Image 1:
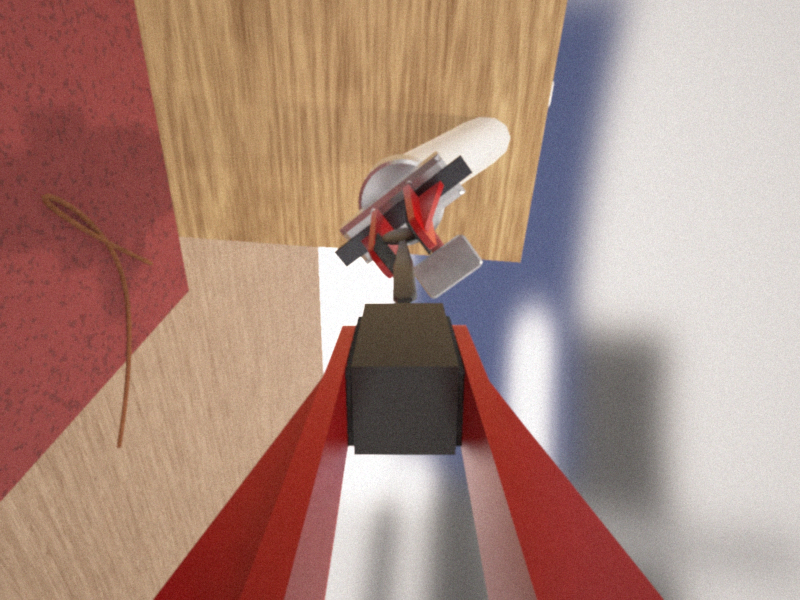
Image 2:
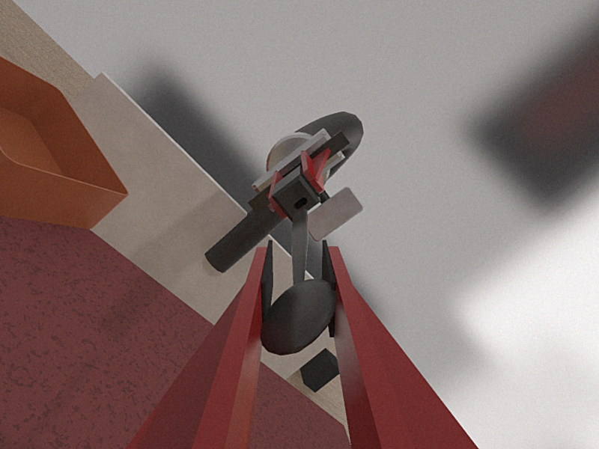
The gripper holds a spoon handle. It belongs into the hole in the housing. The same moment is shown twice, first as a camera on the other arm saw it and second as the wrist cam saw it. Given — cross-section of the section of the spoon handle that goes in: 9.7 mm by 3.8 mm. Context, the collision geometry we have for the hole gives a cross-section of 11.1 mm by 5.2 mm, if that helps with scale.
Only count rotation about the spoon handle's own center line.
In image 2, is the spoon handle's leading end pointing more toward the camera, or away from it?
away
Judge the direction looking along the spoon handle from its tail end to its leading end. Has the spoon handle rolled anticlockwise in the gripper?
yes
